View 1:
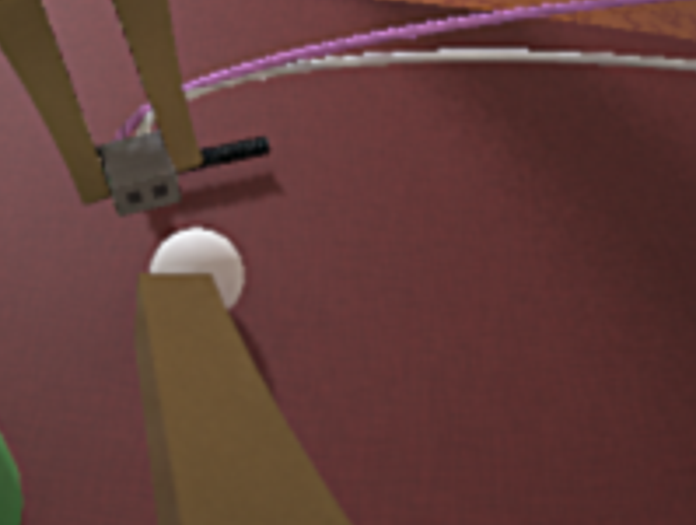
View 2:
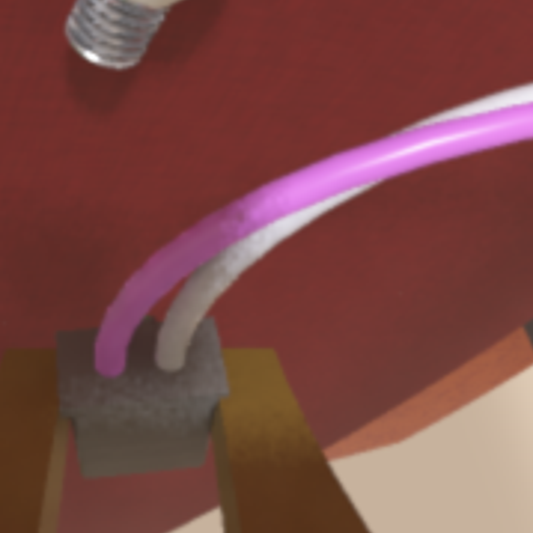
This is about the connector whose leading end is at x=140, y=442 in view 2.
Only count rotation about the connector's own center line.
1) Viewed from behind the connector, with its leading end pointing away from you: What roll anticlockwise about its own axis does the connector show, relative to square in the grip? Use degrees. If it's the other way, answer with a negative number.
6

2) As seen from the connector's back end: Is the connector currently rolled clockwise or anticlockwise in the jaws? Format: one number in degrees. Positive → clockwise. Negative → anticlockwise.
-6
